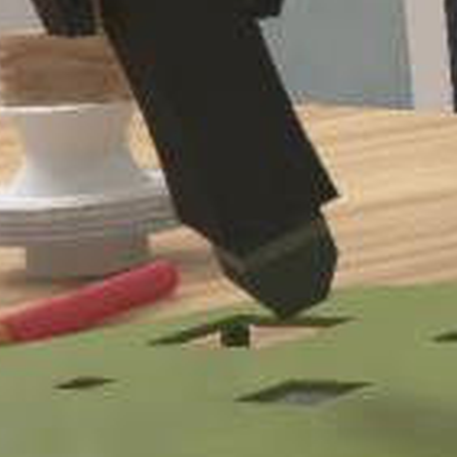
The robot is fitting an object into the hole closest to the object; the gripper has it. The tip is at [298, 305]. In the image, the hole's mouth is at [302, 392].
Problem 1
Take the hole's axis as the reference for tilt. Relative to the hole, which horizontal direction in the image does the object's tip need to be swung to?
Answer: Left
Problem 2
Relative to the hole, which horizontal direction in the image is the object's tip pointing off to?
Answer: Right
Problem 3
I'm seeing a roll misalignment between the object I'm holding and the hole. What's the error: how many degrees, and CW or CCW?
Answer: 36° CW
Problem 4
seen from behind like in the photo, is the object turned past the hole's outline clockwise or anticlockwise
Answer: clockwise
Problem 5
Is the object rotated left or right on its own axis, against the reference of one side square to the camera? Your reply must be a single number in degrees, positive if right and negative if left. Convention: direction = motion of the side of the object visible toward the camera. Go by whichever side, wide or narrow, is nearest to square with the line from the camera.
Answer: +13
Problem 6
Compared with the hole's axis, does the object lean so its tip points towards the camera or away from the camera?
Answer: Away
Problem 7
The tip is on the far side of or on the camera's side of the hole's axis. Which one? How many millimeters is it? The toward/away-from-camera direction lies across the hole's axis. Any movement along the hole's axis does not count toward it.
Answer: Unclear from this view: probably between 3 mm to the camera's side and 8 mm to the far side. I'd look again from closer, or from another side.
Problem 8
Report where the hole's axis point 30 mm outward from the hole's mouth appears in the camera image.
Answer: [282, 188]
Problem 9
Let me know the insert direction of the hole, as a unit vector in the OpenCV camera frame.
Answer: [0.07, 0.99, 0.14]
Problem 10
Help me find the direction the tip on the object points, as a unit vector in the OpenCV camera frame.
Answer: [0.31, 0.88, 0.35]
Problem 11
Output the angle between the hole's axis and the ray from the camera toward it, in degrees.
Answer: 79
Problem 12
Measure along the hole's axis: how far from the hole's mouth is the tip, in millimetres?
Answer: 12 mm
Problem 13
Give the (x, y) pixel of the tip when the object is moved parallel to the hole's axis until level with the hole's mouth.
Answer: [306, 389]
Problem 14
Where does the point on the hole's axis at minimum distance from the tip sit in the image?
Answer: [294, 308]
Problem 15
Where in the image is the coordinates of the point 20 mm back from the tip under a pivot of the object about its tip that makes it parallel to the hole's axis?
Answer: [285, 169]
